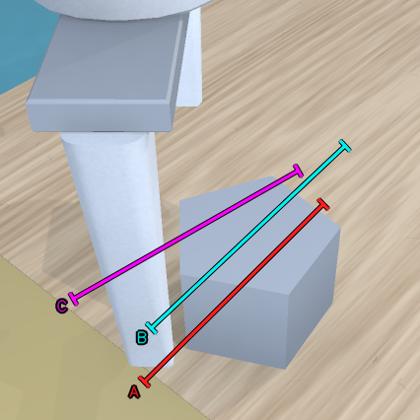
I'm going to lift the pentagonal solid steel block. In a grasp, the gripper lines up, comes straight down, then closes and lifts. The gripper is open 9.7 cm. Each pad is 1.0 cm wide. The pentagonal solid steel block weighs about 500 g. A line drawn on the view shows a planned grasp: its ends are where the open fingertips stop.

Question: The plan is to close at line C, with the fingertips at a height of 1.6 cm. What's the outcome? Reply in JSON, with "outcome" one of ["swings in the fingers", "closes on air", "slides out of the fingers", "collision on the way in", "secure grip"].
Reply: {"outcome": "slides out of the fingers"}
